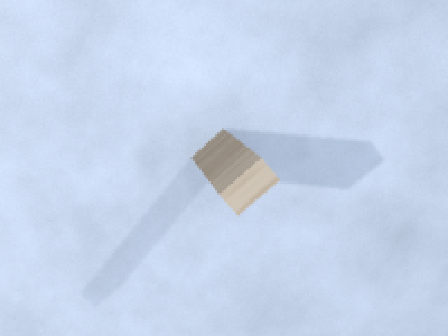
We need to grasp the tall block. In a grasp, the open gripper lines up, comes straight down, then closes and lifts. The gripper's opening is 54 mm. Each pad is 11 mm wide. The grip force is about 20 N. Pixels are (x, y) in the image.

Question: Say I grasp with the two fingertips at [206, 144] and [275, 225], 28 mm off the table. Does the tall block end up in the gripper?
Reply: Yes
